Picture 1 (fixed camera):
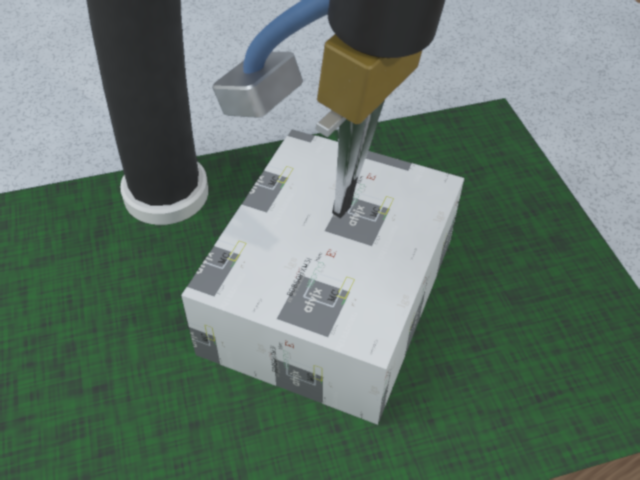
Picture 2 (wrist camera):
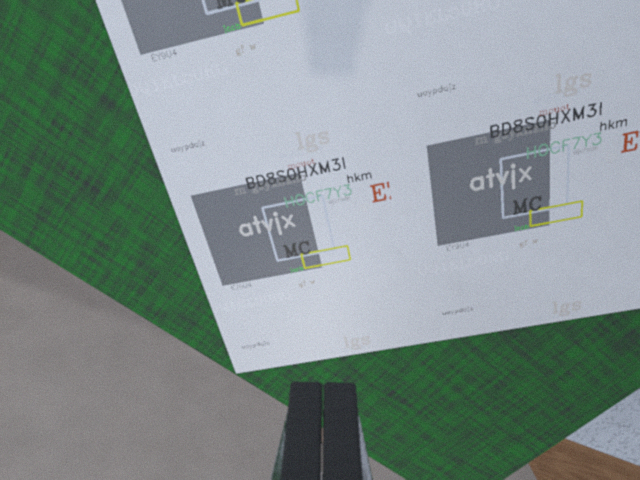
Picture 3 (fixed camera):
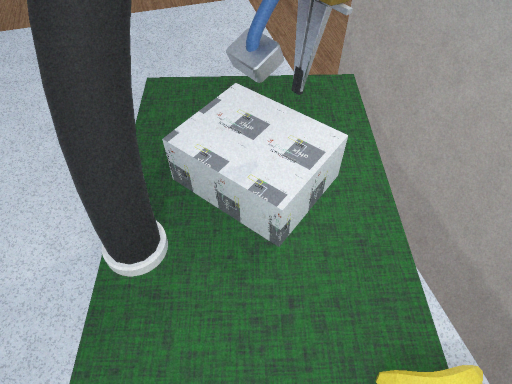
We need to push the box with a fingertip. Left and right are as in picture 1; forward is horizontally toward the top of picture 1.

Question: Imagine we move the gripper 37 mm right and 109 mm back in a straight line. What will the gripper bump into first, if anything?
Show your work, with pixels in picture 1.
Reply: Path of the gripper's tip: (341, 210) to (404, 338)
Height above the table: 181 mm to 181 mm
Nothing is in the way.
Answer: Nothing
